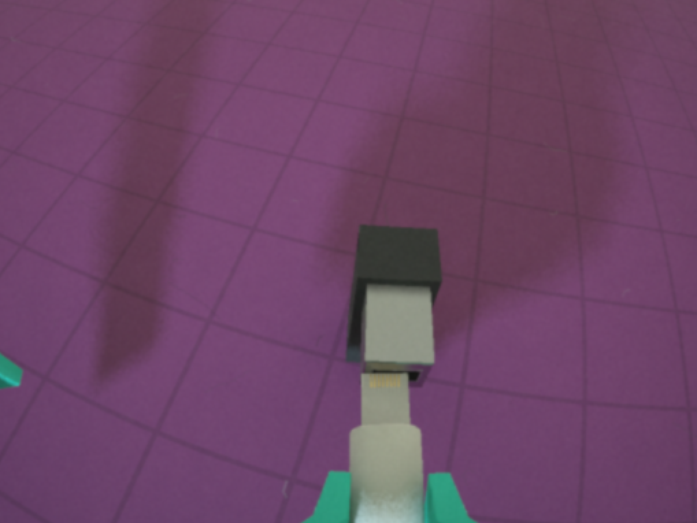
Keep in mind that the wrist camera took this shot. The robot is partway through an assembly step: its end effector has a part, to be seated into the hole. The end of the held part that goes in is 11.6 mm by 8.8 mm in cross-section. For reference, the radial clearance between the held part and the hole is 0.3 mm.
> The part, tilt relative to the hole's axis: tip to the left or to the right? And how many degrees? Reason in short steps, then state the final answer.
Tip at (384, 377)
30 mm back along its center line: (386, 487)
If it were straight, that would be at (382, 487)
The difference has a component of 4.0 px to the right
At about 4.3 px/mm, that's 4.0 / 4.3 = 0.9 mm
Its tail end leans asin(0.9 / 30) = 2° that way, so its tip points to the left
So: 2 degrees left

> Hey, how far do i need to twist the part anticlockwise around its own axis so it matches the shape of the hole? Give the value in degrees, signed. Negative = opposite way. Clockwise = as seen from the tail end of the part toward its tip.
-4

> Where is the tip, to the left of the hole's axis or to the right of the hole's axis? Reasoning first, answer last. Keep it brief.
Tip at (384, 377), hole at (395, 375)
Gap along the axis ≈ 0.3 mm
Pushed straight in, it lands at (384, 376)
Its miss has a component of 11.3 px to the left
Scale that way ≈ 3.87 px/mm
Offset = 11.3 / 3.87 = 2.9 mm
So: Left
